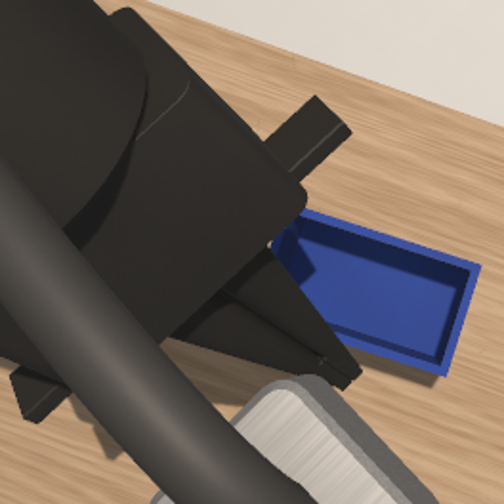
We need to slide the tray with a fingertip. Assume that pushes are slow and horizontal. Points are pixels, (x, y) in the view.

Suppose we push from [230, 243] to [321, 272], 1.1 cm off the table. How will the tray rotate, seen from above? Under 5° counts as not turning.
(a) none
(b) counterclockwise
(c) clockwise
a
